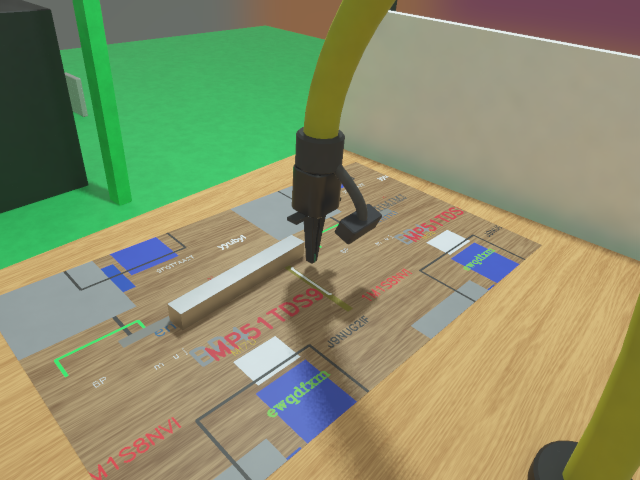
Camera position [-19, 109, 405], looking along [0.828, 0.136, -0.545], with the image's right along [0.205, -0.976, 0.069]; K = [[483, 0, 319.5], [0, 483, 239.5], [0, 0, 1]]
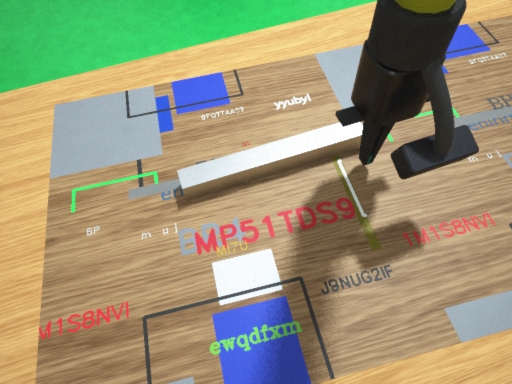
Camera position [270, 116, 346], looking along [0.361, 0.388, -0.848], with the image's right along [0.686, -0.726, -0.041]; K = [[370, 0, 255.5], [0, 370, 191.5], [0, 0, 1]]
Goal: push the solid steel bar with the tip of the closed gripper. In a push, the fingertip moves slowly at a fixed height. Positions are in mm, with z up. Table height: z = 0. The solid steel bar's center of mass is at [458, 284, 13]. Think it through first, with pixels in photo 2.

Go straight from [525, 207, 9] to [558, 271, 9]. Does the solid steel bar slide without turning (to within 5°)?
Center of mass: [274, 158]
Path: [365, 160] to [337, 116]
Looking along the push, its line passes 95 mm right of the center of mass.
Pushing on the right turns it counterclockwise.
Answer: No.
